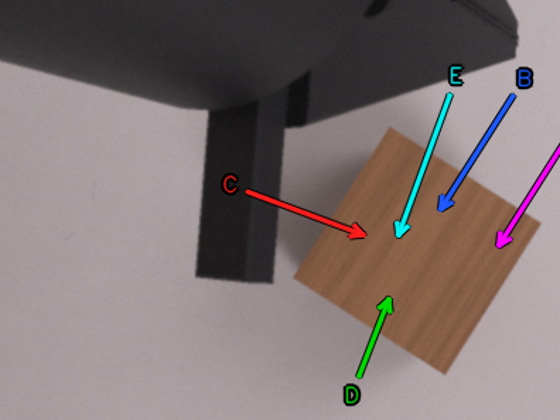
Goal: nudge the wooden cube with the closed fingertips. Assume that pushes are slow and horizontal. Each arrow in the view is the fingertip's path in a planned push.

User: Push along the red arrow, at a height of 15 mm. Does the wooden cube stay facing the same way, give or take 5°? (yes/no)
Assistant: yes
